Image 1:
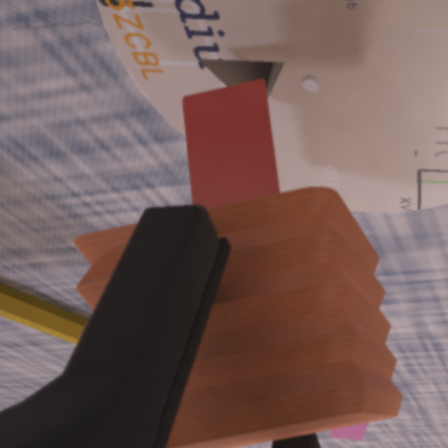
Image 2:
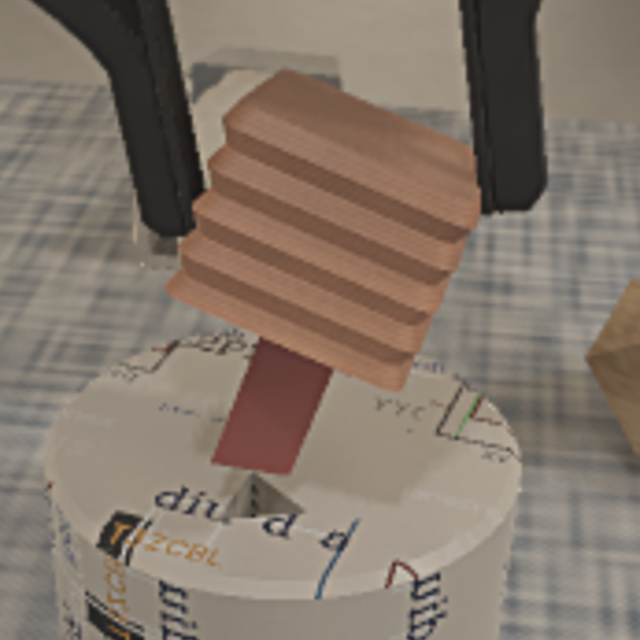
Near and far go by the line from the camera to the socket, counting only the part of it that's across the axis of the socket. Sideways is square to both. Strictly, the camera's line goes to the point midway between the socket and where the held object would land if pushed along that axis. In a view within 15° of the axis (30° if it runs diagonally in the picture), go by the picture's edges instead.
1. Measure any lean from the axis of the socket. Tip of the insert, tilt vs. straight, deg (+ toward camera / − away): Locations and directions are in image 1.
9°
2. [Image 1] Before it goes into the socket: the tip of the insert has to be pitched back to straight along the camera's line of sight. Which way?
Away from the lens
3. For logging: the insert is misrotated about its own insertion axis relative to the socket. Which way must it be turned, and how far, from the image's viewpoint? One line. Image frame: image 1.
clockwise 7 degrees
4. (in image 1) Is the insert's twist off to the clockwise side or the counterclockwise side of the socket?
counterclockwise
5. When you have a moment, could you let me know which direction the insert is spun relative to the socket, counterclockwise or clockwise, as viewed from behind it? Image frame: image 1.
Counterclockwise
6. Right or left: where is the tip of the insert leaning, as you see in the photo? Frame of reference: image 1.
left
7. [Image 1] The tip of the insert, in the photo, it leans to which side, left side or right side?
left
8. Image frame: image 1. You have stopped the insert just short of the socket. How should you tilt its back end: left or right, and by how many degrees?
Left, 19°
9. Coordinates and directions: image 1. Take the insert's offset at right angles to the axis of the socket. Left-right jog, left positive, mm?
-1 mm
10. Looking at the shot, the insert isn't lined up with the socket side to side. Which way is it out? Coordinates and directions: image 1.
Left
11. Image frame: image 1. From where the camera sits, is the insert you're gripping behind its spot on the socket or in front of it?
In front
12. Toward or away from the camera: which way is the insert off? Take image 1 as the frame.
Toward the camera
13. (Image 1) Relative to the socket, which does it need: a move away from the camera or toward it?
away
